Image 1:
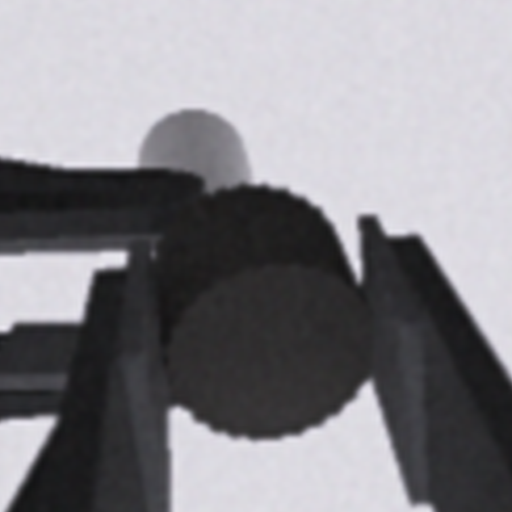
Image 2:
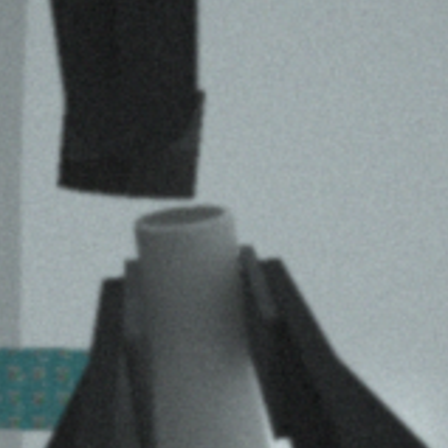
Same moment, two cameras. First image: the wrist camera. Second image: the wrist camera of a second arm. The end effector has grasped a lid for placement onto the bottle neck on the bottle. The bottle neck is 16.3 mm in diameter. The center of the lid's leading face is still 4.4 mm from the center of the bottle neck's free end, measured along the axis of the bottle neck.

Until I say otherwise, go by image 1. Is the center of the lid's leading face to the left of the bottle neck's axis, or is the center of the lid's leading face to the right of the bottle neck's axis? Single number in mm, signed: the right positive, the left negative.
6
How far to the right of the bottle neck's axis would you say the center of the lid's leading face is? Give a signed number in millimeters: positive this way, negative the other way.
6
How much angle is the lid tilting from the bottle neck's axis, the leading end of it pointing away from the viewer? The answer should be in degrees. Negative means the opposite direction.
-13
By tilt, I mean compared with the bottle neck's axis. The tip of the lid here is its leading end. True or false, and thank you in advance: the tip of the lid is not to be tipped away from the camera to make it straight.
False
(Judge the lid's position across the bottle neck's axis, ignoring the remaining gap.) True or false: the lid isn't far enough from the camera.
True
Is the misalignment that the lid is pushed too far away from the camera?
No
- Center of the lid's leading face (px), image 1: (247, 269)
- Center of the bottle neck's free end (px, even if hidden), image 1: (208, 328)
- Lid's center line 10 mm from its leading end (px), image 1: (261, 317)
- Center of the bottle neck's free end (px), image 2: (183, 215)
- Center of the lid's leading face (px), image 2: (125, 191)
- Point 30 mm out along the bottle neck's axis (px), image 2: (160, 29)
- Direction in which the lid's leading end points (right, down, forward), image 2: [-0.10, 0.97, 0.20]
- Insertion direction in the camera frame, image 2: [0.11, 0.95, 0.30]
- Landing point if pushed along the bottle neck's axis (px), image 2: (129, 216)
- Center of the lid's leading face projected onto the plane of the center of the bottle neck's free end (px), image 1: (244, 258)
